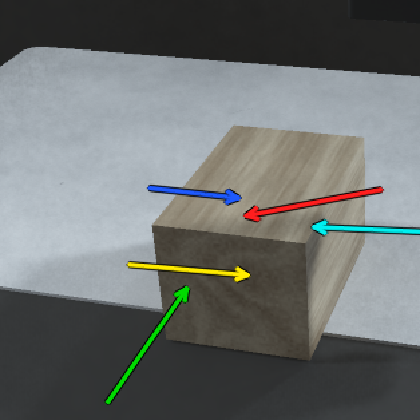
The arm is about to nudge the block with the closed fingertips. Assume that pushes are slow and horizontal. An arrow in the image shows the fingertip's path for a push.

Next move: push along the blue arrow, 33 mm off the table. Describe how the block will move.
It slides along with almost no turn.
